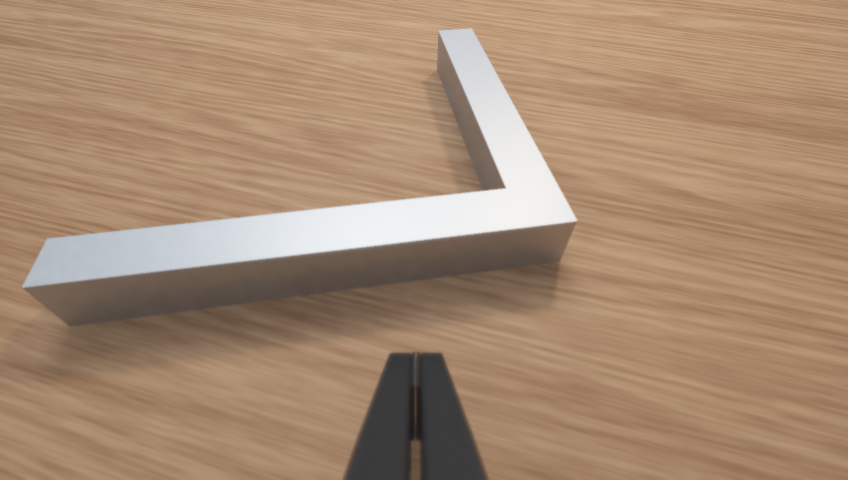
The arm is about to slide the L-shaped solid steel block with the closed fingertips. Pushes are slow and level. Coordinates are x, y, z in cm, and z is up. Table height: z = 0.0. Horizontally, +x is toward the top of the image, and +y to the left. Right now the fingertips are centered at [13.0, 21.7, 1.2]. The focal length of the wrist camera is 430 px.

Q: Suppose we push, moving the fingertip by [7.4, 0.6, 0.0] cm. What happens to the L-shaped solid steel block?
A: It slides along with almost no turn.

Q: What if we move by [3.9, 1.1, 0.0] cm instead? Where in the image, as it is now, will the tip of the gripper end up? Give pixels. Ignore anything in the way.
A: [381, 253]

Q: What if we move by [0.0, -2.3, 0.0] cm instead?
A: [509, 377]

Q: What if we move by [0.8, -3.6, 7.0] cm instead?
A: [685, 106]

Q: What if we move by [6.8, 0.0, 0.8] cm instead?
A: [418, 169]

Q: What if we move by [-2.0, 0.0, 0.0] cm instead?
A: [414, 464]
